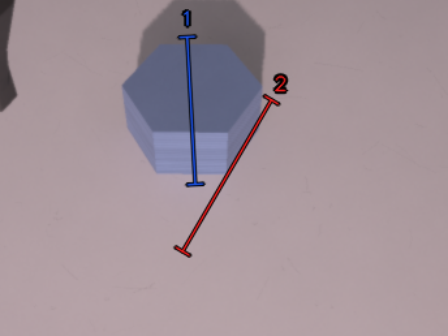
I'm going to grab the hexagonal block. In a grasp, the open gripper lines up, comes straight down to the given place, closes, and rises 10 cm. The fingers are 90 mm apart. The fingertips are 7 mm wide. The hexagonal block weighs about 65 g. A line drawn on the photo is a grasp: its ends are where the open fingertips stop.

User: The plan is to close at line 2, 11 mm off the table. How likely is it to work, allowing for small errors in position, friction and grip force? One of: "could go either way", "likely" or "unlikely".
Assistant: unlikely
